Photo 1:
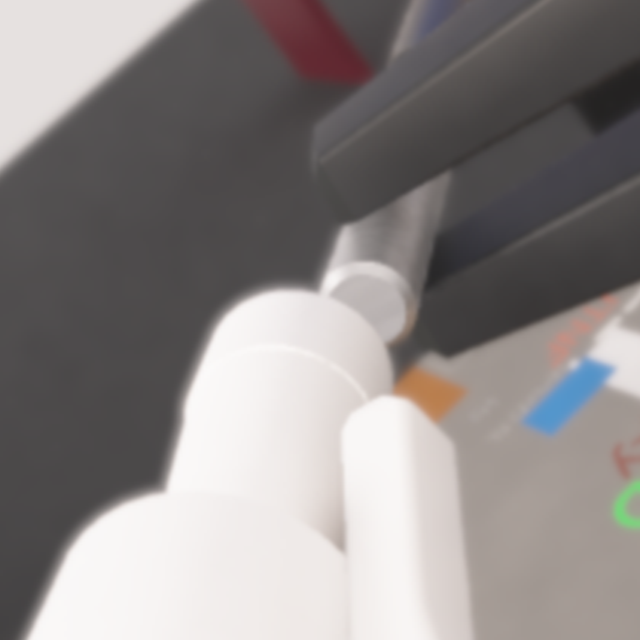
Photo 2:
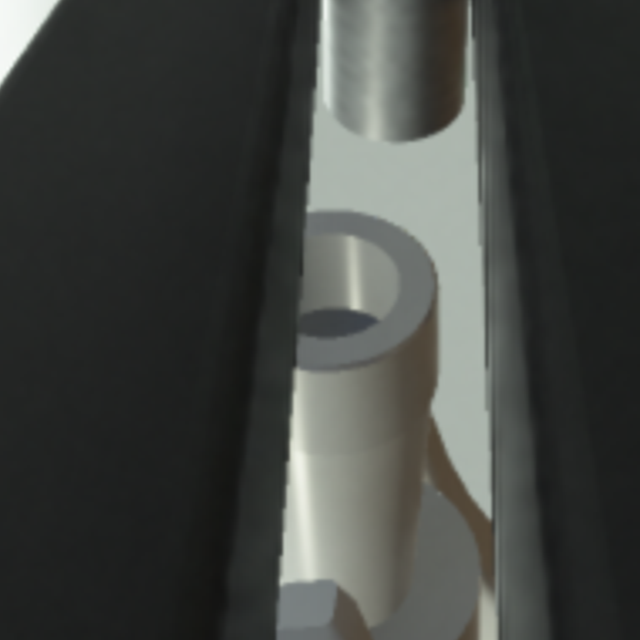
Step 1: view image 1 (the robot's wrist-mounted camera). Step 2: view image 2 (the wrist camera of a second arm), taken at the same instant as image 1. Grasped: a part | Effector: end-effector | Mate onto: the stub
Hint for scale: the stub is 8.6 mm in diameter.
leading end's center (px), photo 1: (300, 371)
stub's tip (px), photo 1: (366, 310)
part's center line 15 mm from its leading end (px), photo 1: (265, 483)
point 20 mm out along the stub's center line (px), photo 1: (329, 432)
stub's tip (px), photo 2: (395, 104)
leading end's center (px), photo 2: (329, 284)
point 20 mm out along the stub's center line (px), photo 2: (391, 325)
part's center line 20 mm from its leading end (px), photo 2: (338, 477)
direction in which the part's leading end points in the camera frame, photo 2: [0.01, -0.79, -0.62]
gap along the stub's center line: 0.0168 m
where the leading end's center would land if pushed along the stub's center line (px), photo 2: (328, 95)
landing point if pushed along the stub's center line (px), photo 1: (334, 275)
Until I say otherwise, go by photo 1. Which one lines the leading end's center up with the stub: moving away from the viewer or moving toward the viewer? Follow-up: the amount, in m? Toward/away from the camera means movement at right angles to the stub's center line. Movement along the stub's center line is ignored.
0.0023 m away
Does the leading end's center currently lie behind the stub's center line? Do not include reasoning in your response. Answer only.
no
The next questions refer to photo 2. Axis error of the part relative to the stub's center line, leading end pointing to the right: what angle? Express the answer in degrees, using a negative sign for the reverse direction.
-1.4
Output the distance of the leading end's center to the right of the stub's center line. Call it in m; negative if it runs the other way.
-0.0041
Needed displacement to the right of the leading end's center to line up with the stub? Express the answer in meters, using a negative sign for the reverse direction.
0.0041
